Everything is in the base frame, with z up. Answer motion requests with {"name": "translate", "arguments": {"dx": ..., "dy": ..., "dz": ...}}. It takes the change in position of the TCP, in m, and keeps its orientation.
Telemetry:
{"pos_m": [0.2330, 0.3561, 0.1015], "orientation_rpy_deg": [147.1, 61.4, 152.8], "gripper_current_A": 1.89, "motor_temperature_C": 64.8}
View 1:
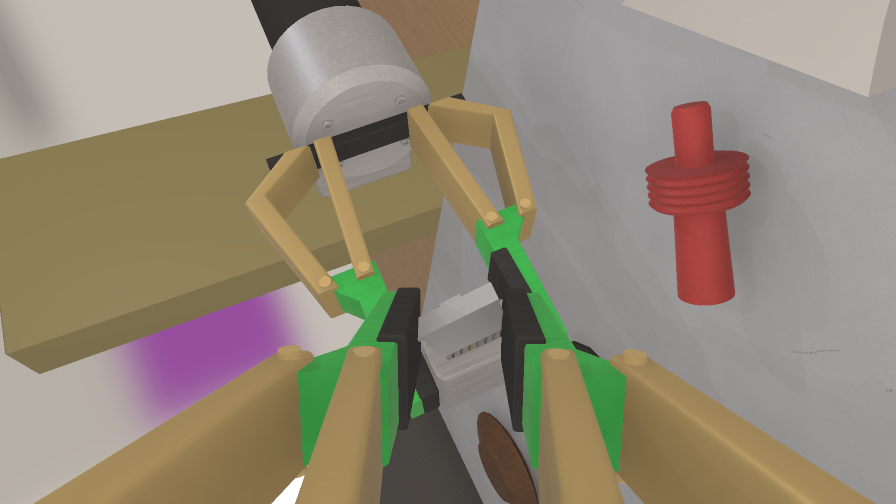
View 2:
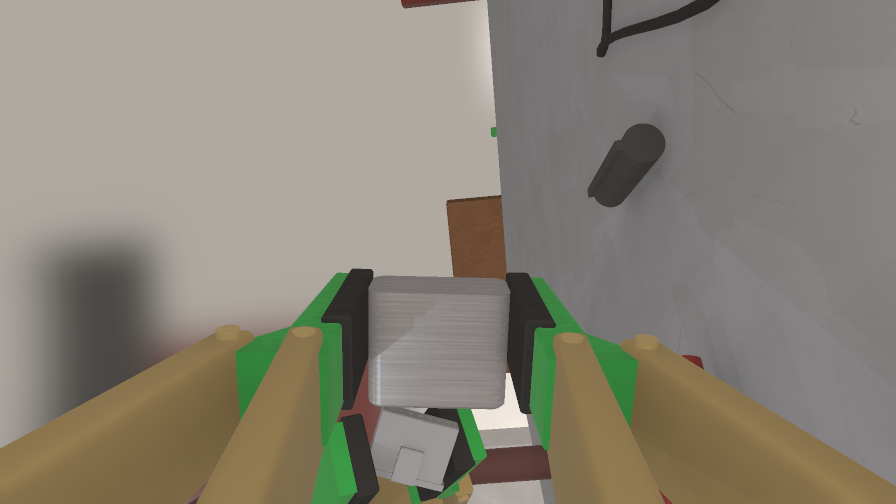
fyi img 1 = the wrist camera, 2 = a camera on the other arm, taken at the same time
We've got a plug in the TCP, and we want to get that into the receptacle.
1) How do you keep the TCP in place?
{"name": "translate", "arguments": {"dx": 0.0000, "dy": 0.0000, "dz": 0.0000}}
